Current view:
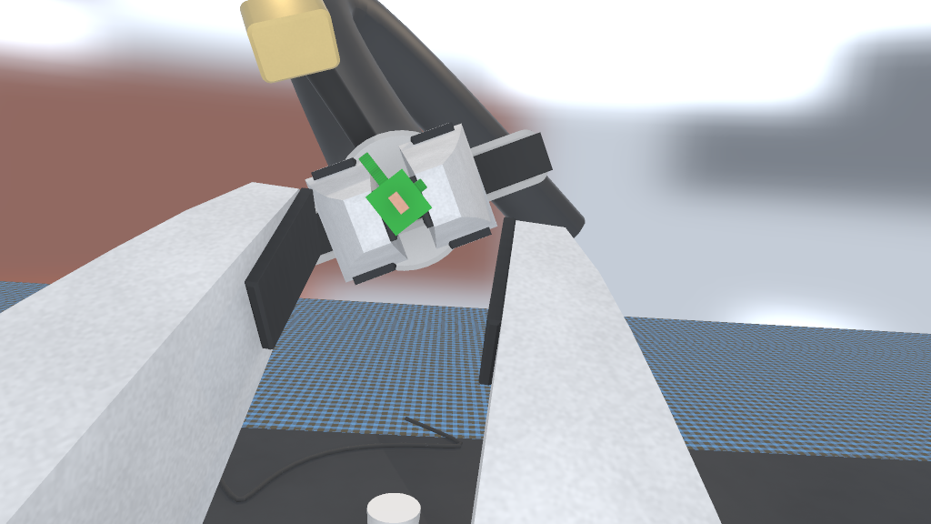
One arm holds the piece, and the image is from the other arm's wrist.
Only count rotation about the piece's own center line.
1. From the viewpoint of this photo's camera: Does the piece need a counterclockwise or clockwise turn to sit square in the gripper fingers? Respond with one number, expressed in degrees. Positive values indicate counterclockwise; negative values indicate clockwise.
-18
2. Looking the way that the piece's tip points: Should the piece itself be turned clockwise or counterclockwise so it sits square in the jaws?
Counterclockwise
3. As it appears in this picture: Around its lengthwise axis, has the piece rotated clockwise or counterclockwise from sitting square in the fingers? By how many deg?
Counterclockwise, 18°
